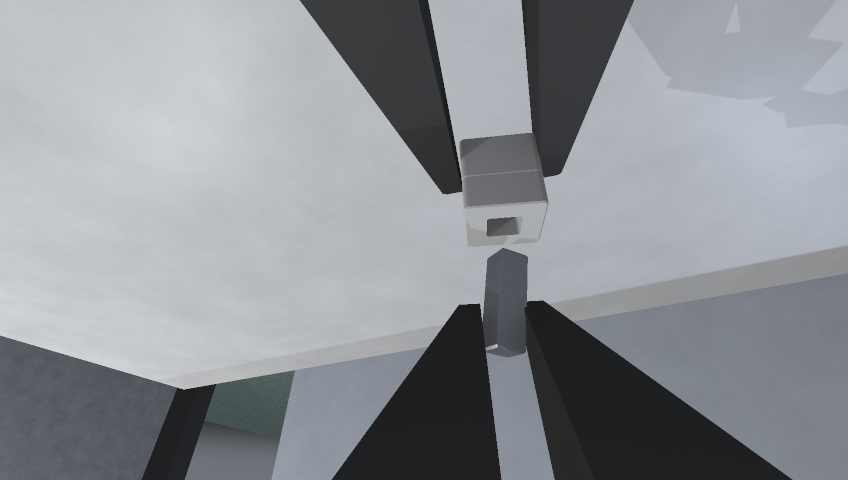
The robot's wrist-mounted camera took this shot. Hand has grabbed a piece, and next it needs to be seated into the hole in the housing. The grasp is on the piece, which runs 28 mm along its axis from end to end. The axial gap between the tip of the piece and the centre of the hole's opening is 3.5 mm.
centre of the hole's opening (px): (504,226)
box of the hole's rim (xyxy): [486, 216, 523, 236]
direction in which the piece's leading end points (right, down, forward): [0.14, -0.87, 0.47]
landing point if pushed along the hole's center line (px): (505,245)
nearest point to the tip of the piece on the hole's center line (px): (505,238)

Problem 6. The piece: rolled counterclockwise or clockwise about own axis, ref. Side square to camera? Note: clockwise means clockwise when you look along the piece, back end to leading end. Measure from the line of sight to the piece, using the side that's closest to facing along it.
clockwise

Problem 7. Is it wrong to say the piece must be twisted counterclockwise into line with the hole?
No

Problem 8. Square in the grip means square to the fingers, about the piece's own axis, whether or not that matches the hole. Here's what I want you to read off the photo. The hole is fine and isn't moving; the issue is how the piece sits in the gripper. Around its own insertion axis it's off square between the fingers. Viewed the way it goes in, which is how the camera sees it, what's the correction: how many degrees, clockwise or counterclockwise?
29 degrees counterclockwise

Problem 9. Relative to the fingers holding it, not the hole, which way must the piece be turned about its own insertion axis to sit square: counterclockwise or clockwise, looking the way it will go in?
Counterclockwise

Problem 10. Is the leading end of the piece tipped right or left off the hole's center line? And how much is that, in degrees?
9° right

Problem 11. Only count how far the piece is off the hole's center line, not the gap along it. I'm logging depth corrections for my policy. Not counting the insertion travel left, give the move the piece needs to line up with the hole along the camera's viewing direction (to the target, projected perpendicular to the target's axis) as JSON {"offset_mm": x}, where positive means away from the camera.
{"offset_mm": -11}

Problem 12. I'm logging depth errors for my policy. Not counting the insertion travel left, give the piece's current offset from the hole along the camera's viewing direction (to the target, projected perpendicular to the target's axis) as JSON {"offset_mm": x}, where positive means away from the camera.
{"offset_mm": 11}
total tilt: 9°
